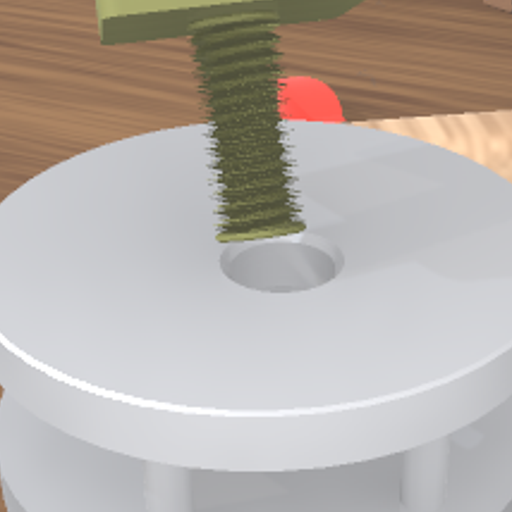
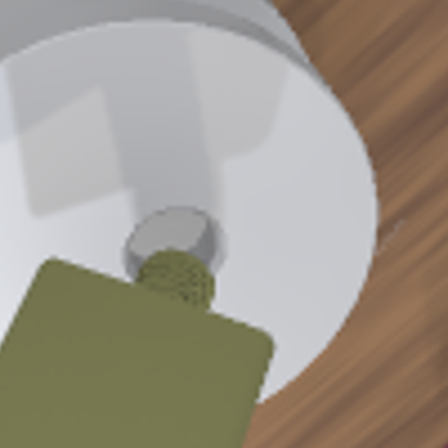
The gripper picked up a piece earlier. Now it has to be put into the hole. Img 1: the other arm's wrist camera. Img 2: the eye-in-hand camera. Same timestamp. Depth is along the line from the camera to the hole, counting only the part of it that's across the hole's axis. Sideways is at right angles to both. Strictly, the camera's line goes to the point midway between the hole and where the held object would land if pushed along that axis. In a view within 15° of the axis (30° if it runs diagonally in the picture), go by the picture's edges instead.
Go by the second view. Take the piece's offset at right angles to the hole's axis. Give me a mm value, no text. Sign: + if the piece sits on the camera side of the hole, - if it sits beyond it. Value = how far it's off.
-1.9

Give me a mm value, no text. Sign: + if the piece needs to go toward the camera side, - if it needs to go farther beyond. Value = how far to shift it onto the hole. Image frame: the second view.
1.9

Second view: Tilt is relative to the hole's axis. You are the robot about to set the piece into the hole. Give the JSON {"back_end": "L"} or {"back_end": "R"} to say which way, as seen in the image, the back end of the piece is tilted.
{"back_end": "L"}

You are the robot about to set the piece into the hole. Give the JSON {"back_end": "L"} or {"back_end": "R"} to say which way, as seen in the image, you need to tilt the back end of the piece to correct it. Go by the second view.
{"back_end": "R"}

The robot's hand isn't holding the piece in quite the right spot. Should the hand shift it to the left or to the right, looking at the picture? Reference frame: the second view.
It should shift it to the right.

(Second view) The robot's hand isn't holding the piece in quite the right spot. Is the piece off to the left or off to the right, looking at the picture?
It's off to the left.

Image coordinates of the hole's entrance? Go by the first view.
(282, 260)

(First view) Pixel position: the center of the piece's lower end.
(261, 236)

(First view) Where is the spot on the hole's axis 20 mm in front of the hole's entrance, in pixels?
(280, 84)

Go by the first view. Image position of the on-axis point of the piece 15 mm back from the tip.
(242, 93)

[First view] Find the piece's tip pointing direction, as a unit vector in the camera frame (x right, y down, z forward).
[0.13, 0.98, 0.15]

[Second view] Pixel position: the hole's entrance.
(175, 252)

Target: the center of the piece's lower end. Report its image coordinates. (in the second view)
(177, 281)

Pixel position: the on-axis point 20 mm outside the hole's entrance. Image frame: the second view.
(214, 351)

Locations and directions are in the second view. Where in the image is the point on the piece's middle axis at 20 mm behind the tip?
(139, 373)

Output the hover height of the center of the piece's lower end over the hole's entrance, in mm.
3.2

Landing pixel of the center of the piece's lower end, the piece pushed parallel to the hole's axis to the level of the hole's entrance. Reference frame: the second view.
(171, 266)

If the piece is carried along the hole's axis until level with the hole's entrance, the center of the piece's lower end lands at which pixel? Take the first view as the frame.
(261, 262)

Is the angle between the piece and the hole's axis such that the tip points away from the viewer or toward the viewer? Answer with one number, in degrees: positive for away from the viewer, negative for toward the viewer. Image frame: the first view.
-25

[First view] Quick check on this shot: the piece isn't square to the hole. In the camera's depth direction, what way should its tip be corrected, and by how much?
Away from the camera, 25°
